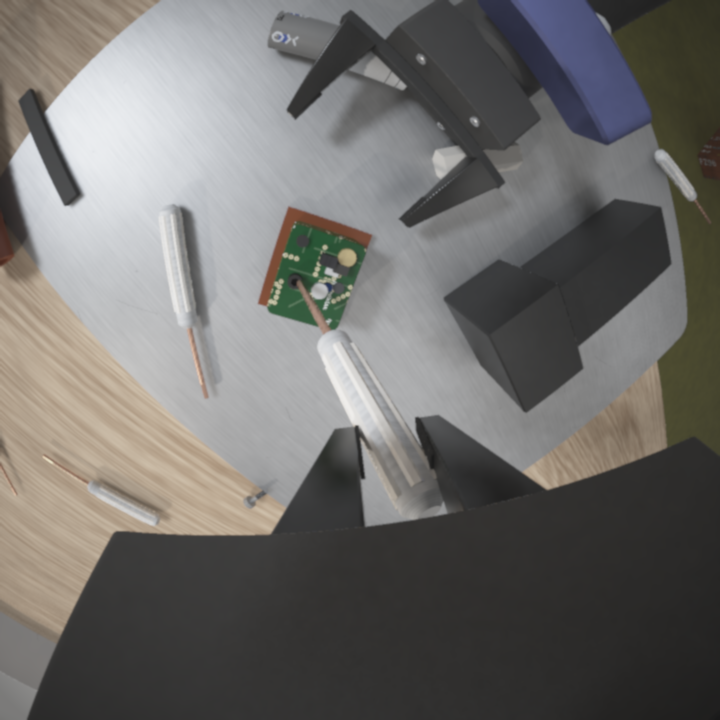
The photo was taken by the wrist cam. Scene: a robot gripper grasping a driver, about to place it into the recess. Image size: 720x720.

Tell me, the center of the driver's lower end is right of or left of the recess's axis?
right

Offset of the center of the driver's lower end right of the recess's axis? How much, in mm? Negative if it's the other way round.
2.2

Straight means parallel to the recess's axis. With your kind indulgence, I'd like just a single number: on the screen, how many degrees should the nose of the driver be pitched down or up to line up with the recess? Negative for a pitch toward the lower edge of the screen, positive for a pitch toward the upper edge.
-11.6°

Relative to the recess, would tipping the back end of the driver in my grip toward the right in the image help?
No

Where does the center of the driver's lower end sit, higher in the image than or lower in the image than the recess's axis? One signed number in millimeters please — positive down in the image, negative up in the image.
0.0
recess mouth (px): [295, 282]
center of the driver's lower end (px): [299, 282]
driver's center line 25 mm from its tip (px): [315, 310]
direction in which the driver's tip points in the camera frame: [-0.36, -0.58, 0.73]
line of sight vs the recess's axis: 13.7°
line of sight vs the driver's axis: 27.9°

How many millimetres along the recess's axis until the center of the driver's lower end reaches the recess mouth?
Hard to tell when looking along the axis: about 0 to 5 mm. A look from the side would help.
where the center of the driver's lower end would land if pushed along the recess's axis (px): [299, 281]
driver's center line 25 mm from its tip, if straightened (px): [300, 299]
